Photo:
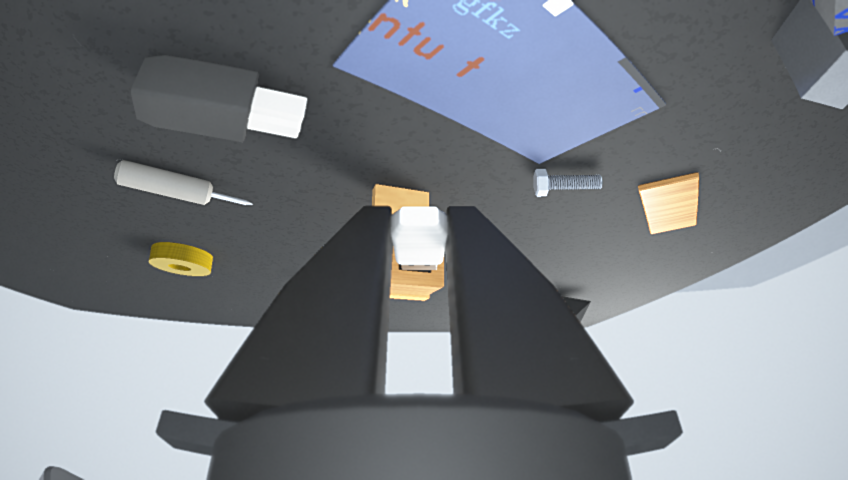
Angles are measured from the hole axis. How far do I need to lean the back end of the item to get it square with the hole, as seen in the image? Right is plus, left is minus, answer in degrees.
20°
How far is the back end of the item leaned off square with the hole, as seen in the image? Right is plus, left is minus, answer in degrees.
-20°
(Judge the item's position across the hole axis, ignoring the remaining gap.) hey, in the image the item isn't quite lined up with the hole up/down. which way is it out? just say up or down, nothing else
down
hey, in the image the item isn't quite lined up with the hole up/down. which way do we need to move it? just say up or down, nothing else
up
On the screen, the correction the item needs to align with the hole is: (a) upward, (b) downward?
(a) upward
